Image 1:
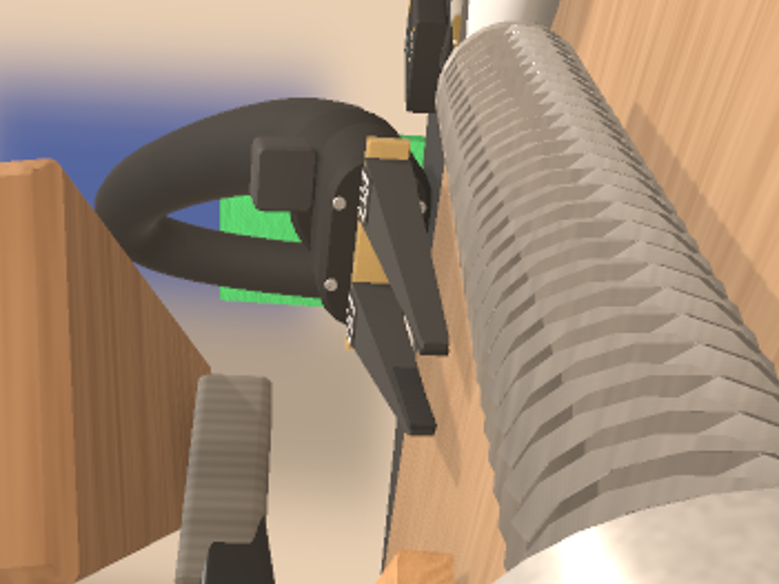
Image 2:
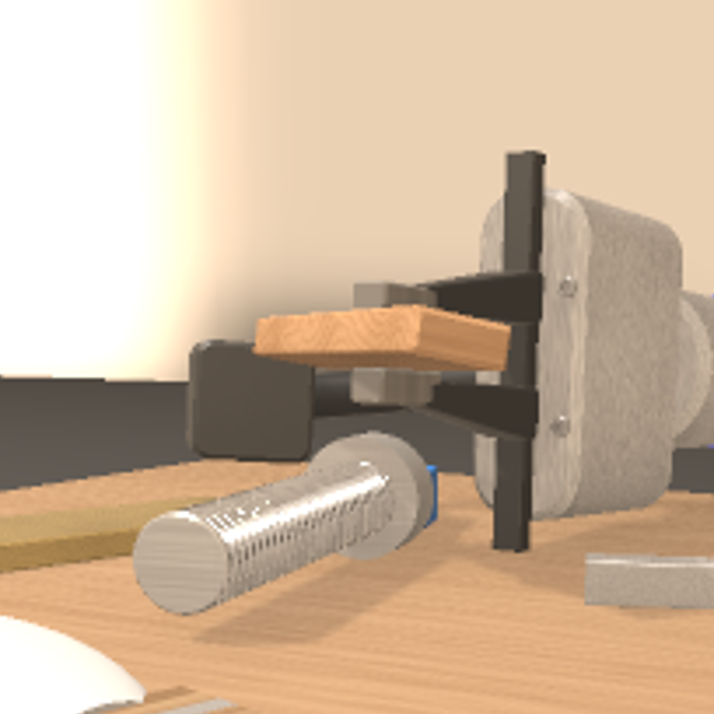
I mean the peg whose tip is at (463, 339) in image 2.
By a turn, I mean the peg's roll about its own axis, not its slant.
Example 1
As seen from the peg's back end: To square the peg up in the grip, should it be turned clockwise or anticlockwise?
Clockwise
